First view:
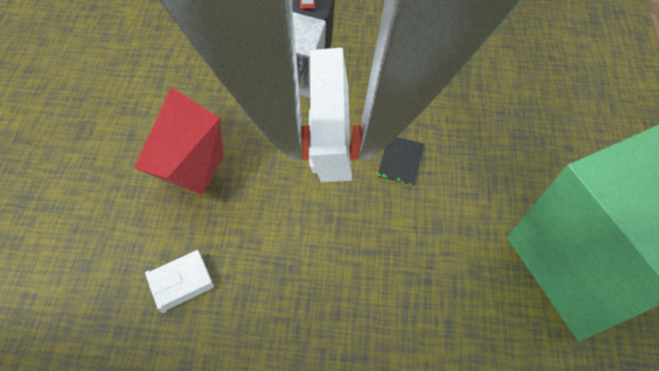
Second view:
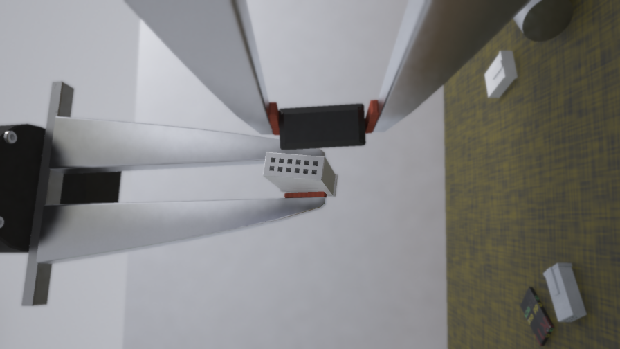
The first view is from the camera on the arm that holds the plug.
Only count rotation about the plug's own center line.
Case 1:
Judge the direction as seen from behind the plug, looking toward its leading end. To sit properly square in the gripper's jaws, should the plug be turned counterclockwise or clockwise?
Clockwise
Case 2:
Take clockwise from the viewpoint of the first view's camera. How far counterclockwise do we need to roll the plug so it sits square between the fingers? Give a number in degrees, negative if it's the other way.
-7
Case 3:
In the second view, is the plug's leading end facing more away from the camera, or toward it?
Toward
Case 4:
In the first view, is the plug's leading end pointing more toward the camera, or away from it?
Away
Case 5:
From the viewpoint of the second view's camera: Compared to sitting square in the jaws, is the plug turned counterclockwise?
No
